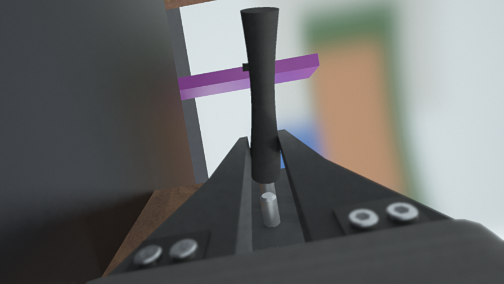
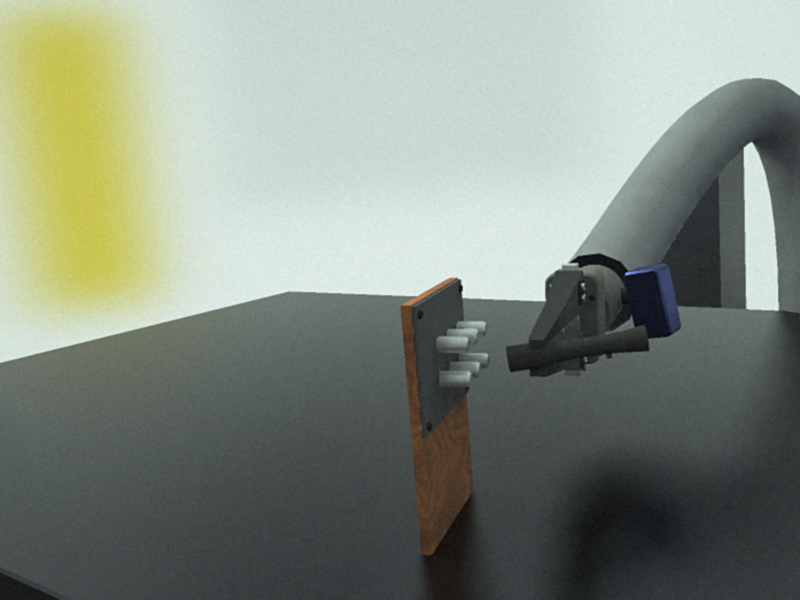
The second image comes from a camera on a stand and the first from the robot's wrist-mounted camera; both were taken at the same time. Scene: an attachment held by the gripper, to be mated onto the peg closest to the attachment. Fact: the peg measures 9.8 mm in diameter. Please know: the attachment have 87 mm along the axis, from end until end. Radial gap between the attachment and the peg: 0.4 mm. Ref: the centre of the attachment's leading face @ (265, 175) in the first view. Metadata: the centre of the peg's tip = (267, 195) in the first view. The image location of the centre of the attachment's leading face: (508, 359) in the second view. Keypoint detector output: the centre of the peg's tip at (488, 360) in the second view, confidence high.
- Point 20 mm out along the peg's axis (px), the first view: (262, 164)
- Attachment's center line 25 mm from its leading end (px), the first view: (264, 137)
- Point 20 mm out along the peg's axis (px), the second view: (518, 361)
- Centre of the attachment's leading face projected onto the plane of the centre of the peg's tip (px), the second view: (488, 359)

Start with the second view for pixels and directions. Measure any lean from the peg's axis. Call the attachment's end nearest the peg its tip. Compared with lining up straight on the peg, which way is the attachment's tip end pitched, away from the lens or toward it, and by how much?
Toward the lens, 9°
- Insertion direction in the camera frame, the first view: [0.17, 0.93, 0.33]
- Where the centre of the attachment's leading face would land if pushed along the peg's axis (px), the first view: (269, 194)
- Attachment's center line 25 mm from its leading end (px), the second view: (547, 353)
